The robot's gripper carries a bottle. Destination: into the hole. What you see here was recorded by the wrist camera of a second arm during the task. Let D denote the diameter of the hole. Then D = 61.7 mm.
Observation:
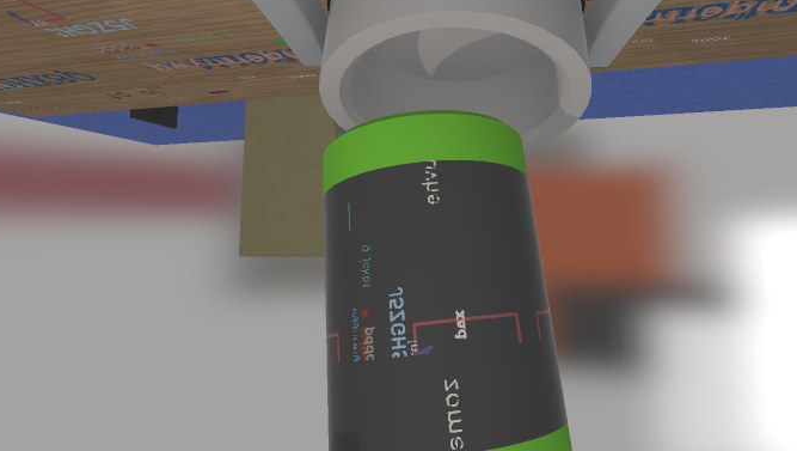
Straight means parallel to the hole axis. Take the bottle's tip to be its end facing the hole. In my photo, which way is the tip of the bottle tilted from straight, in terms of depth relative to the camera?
Toward the camera

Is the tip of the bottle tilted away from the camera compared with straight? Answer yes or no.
no

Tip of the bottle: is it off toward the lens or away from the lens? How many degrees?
Toward the lens, 6°

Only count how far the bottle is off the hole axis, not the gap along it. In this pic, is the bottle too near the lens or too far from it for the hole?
Too far

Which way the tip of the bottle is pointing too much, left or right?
It points too much to the left.

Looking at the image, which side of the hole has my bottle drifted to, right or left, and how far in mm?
Left, 9 mm
